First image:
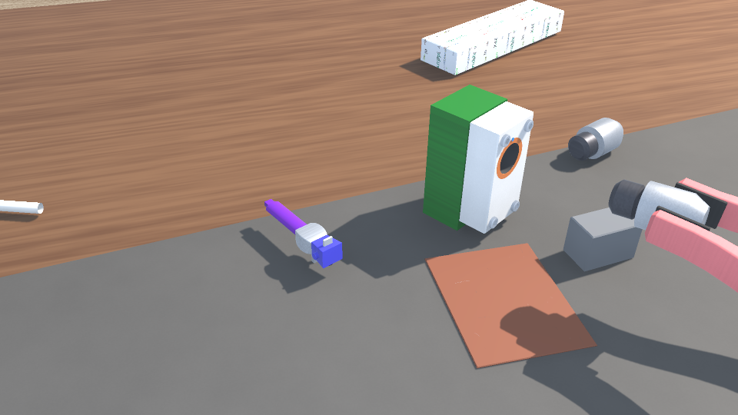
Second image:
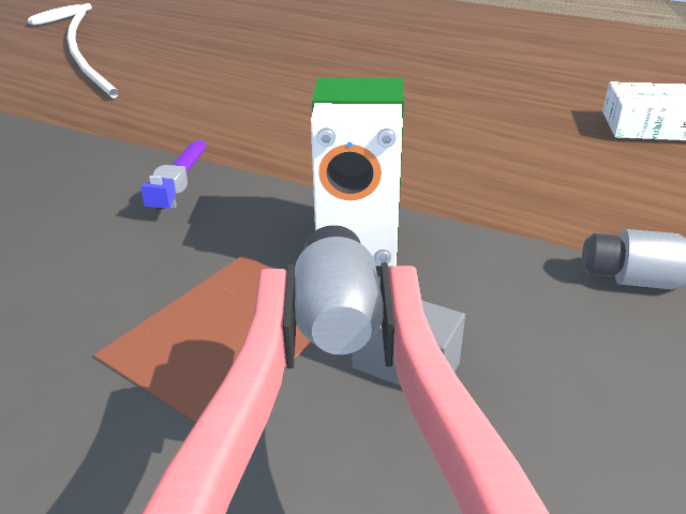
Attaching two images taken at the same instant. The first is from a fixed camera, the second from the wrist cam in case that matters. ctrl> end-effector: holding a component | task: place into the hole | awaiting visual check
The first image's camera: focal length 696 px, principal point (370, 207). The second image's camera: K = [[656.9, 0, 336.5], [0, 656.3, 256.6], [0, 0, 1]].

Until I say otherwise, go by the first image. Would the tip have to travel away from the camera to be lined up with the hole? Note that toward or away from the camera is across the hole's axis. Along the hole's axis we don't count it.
Yes
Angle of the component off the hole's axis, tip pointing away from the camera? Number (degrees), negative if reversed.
-4
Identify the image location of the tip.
(613, 195)
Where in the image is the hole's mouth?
(509, 158)
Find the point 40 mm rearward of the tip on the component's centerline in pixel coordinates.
(702, 221)
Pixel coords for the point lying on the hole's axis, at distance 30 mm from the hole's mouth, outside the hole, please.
(560, 180)
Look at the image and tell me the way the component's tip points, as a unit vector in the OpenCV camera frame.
[-0.81, -0.30, 0.50]
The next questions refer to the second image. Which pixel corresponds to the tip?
(332, 246)
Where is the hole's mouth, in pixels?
(349, 173)
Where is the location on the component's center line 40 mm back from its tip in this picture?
(341, 329)
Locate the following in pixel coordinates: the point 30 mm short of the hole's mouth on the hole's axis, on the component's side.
(346, 214)
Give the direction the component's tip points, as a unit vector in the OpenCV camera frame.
[-0.06, -0.51, 0.86]
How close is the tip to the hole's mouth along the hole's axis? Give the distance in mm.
58.8 mm
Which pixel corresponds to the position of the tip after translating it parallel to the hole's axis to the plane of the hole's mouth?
(342, 157)
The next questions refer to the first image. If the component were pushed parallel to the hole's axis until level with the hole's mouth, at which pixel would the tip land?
(508, 149)
